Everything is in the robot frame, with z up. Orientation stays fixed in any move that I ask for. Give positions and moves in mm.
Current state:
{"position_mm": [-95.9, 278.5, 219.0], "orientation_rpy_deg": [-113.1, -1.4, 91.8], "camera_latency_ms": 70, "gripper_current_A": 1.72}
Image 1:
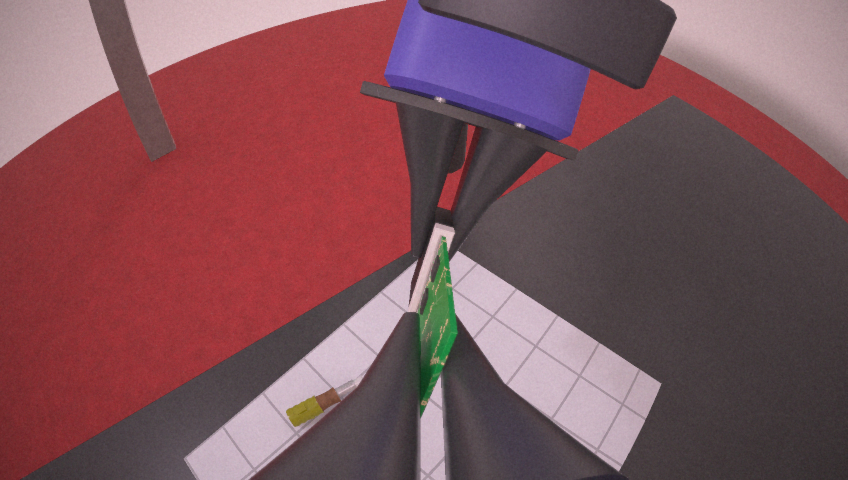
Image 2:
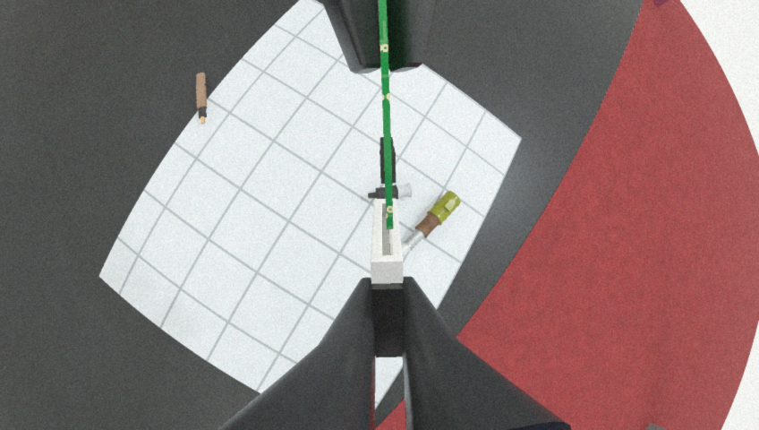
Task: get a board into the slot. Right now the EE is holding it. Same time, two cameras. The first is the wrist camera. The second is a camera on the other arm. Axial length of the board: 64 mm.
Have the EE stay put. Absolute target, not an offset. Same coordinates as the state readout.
[-95.9, 278.5, 219.0]
